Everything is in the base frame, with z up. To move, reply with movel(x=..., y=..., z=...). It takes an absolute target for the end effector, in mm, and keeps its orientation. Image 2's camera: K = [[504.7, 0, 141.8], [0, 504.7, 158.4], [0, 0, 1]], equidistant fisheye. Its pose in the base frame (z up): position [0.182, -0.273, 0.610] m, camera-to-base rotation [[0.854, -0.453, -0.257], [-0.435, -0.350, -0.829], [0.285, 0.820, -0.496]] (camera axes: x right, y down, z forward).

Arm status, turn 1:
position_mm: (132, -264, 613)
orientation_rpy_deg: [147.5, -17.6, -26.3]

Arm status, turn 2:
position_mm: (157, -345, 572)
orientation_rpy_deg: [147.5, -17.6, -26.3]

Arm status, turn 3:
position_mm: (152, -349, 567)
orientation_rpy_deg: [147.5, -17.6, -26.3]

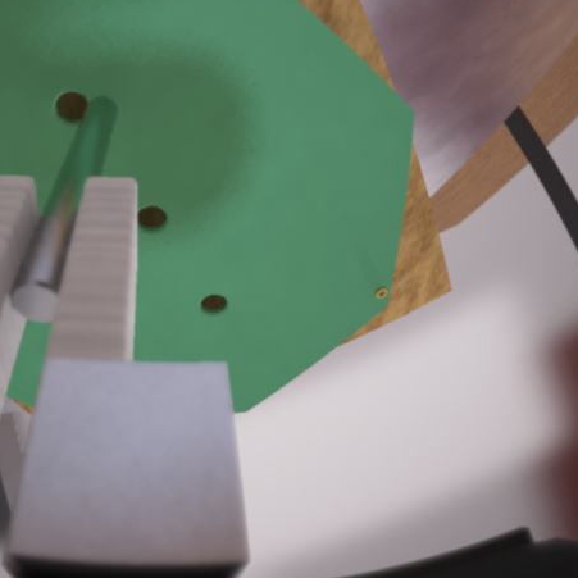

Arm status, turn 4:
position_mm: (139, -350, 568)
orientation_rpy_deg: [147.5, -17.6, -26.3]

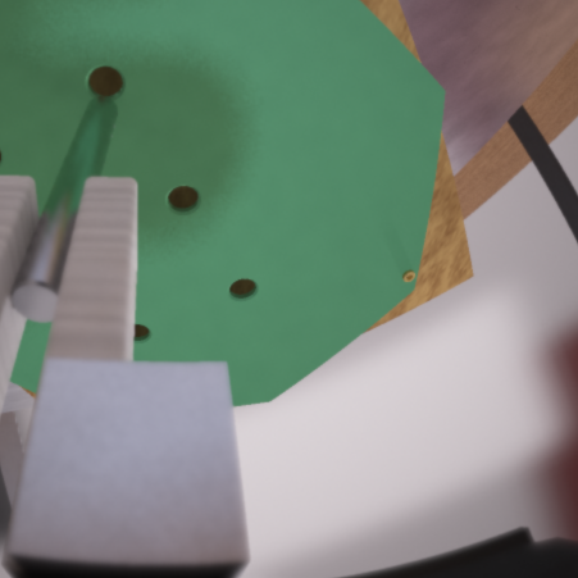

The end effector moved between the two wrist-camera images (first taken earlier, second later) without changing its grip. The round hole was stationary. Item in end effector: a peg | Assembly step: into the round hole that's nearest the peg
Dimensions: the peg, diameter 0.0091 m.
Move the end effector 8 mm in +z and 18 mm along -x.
movel(x=121, y=-350, z=576)
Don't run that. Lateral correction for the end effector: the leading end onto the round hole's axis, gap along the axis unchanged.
movel(x=142, y=-346, z=565)
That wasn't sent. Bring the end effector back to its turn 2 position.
movel(x=157, y=-345, z=572)
